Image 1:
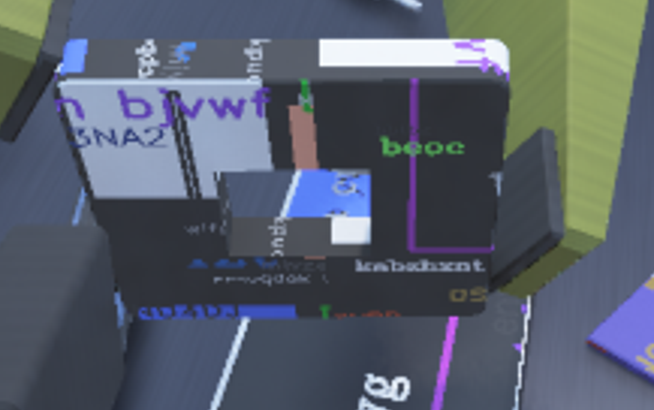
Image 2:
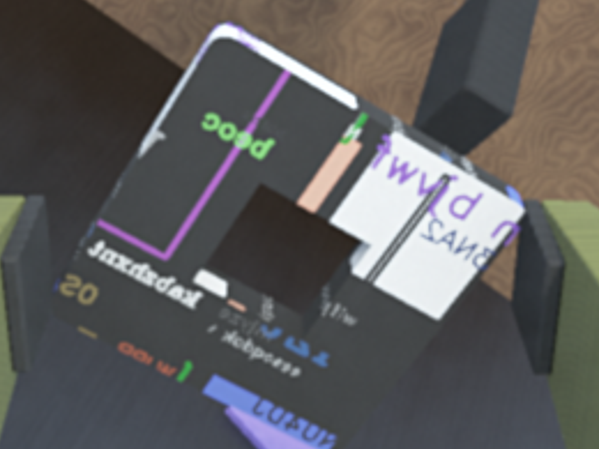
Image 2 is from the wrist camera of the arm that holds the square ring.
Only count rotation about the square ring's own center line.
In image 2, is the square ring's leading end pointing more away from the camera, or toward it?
away

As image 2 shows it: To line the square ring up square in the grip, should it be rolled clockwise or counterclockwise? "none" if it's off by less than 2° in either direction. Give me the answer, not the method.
counterclockwise
